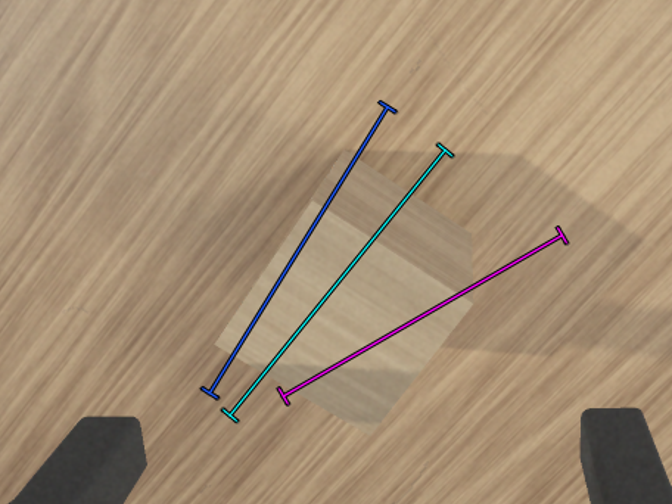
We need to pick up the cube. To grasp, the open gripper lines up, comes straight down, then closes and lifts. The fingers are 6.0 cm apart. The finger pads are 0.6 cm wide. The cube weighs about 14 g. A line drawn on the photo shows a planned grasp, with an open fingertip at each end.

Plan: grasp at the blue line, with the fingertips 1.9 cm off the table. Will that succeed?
Yes
